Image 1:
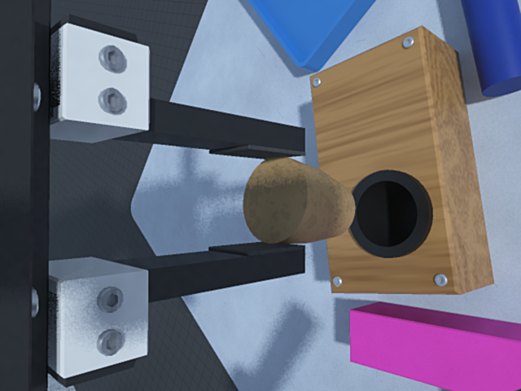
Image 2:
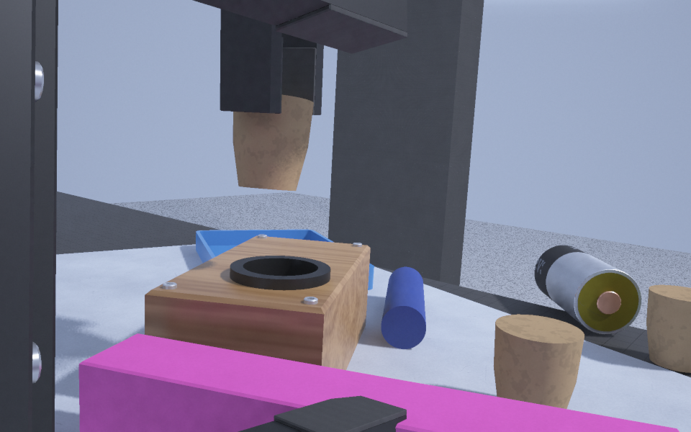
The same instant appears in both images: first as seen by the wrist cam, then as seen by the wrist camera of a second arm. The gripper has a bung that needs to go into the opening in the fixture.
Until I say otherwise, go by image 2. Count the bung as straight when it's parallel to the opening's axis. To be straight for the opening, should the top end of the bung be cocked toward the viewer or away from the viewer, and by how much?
Toward the viewer, 5°
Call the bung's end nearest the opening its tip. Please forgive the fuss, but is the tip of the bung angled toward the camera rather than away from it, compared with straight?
Yes
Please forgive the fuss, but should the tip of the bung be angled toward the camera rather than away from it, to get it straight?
No
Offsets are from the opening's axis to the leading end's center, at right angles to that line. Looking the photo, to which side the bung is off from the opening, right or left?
Left
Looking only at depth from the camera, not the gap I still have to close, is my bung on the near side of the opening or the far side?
It's on the far side.
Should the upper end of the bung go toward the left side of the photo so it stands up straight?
Yes
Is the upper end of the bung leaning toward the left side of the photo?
No
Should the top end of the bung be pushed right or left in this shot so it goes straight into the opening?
Left.
